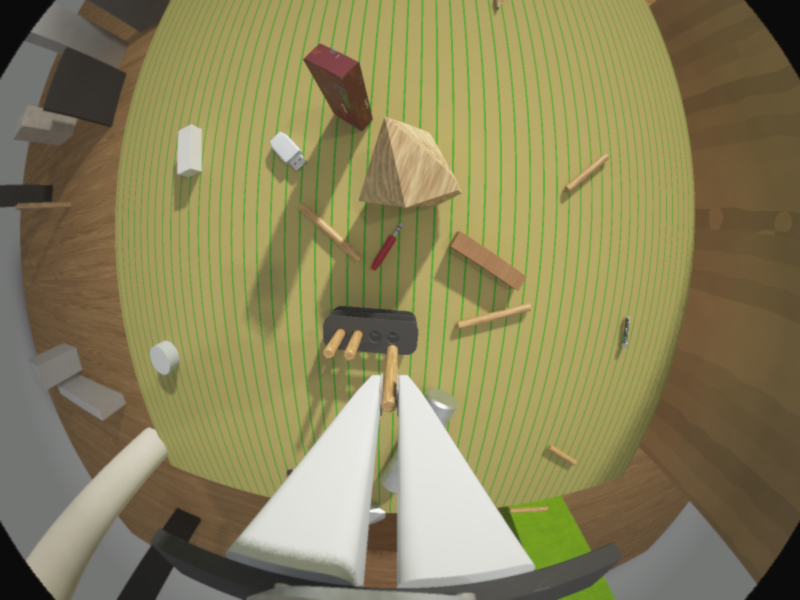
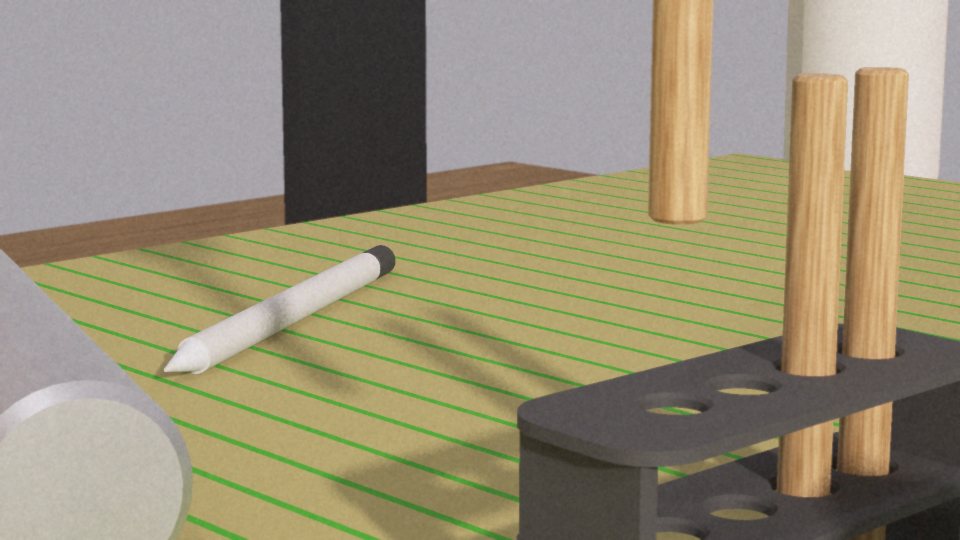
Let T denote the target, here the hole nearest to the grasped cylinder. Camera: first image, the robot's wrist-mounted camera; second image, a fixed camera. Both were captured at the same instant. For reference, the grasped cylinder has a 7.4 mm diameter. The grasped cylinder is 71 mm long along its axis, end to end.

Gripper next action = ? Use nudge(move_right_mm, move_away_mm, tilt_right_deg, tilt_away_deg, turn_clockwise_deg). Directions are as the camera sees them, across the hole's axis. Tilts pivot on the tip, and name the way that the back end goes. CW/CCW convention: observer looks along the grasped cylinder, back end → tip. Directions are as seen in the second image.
nudge(0.2, 0.3, 0, 0, 0)
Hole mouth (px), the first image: (392, 338)
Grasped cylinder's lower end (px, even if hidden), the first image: (392, 349)
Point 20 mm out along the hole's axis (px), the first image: (392, 347)
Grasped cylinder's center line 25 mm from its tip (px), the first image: (391, 365)
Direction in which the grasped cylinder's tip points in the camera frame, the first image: [0.00, -0.21, 0.98]
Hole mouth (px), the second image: (674, 403)
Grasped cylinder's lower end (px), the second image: (677, 220)
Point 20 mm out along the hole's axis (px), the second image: (677, 249)
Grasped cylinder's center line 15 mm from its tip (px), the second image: (680, 100)
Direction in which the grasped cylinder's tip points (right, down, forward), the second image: [0.00, 0.98, 0.21]
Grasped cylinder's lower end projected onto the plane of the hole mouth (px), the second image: (672, 403)
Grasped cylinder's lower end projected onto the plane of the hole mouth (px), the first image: (393, 338)

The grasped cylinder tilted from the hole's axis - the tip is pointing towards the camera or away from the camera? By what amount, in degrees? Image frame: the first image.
0°

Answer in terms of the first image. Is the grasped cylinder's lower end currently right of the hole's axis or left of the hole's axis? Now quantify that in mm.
0.4 mm right
